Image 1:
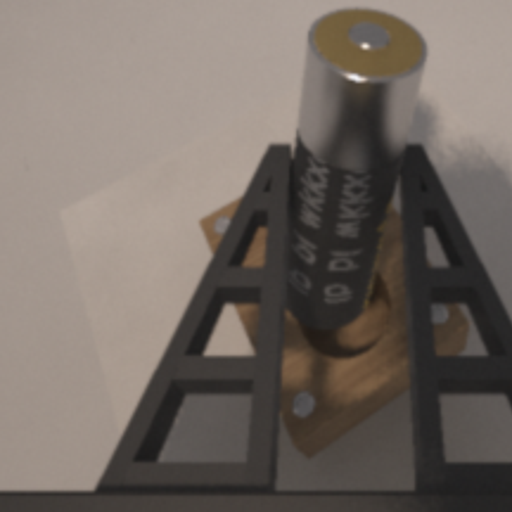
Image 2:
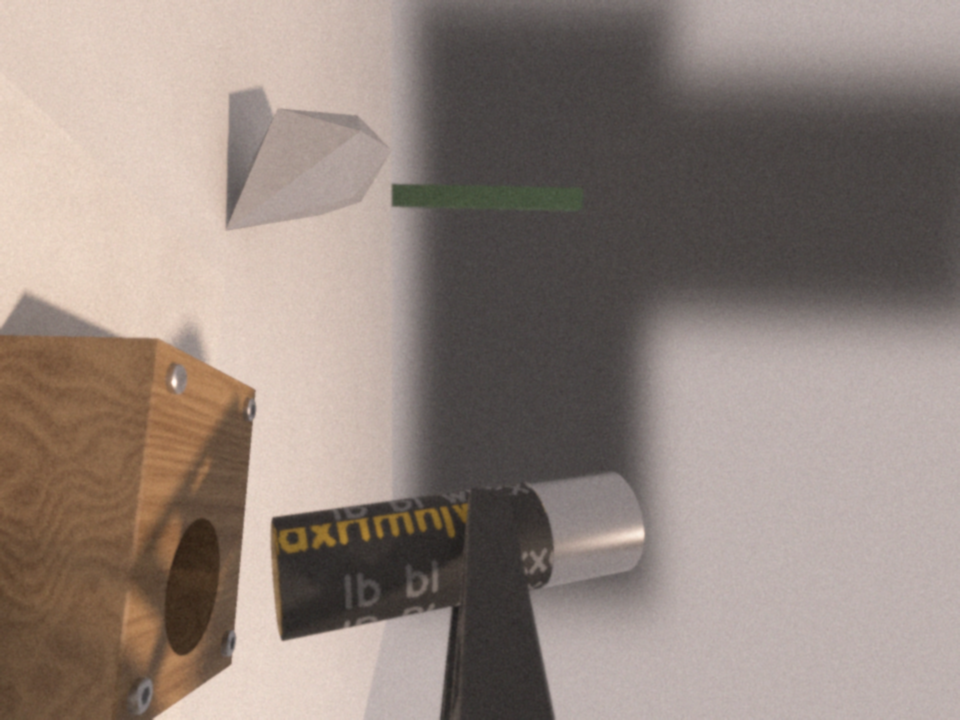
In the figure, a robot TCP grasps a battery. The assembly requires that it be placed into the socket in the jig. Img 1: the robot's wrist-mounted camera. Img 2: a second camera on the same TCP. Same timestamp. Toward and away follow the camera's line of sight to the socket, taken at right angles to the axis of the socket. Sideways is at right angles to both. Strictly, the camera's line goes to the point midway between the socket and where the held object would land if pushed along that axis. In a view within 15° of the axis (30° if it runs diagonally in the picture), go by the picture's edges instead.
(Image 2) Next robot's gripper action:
Swing the battery's rear end 11° toward the bottom of the picture and 18° to the near side, pivoting on its tip. Shift the battery 1.3 mm toward the bottom of the picture and 2.7 mm to the far side. Then push it straight in.
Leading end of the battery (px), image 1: (324, 286)
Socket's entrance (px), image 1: (343, 305)
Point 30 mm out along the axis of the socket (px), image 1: (330, 263)
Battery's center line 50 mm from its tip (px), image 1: (353, 125)
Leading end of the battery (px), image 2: (275, 578)
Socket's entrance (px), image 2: (194, 584)
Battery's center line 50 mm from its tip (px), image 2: (532, 534)
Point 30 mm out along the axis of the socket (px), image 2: (363, 586)
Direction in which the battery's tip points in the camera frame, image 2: [-0.93, 0.06, -0.36]
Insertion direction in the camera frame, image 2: [-1.00, -0.02, -0.01]
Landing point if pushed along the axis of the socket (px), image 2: (190, 576)
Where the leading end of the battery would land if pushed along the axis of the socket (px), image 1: (331, 305)
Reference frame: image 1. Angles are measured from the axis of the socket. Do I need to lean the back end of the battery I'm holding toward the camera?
Yes.
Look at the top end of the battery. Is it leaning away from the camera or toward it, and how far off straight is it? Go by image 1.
Away from the camera, 12 degrees
